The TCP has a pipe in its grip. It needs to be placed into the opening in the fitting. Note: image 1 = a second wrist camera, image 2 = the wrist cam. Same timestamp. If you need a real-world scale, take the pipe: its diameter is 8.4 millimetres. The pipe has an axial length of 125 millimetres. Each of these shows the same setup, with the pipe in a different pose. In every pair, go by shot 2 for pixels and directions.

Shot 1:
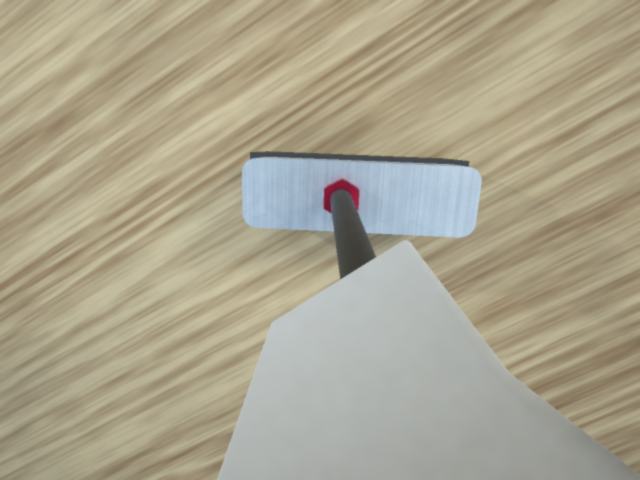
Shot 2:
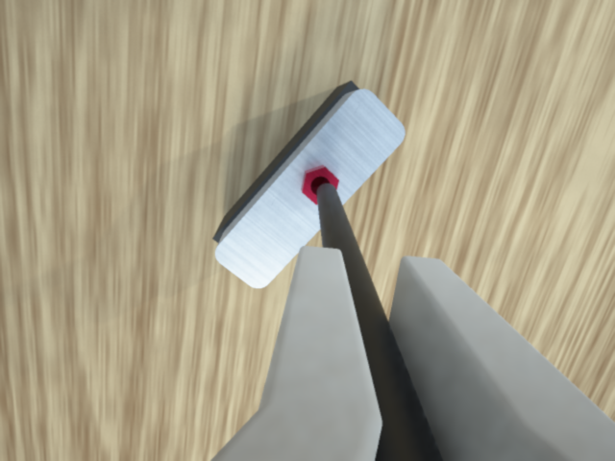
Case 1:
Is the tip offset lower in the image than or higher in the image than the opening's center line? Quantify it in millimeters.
Lower, 0.7 mm
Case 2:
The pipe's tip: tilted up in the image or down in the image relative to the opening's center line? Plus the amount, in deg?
Down, 0.3 degrees
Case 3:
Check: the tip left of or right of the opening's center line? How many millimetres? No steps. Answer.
Right, 1.1 mm
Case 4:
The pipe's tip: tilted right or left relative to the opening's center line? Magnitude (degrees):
Right, 4.6 degrees

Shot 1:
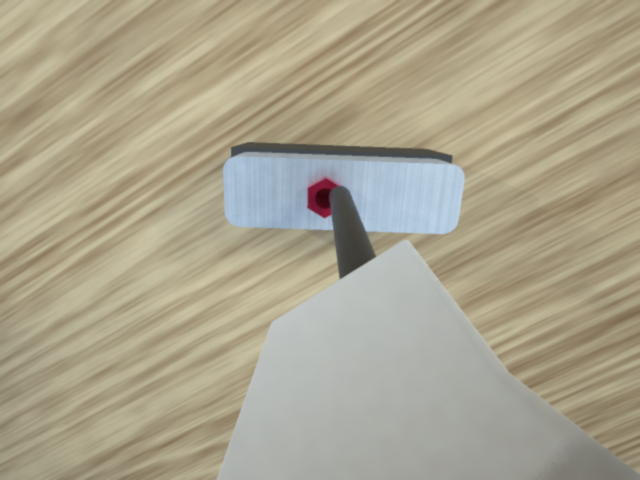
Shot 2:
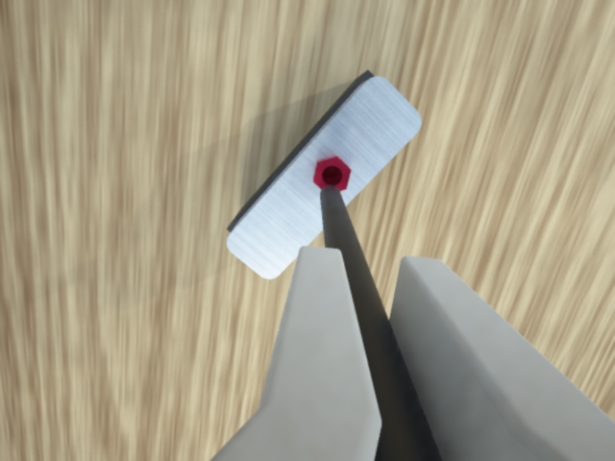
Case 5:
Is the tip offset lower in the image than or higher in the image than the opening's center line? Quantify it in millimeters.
Lower, 6.1 mm
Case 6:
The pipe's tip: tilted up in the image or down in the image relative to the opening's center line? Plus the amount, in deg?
Down, 0.4 degrees
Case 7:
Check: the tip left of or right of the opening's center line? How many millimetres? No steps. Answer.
Left, 1.3 mm
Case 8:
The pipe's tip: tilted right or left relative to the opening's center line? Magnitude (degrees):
Right, 0.7 degrees
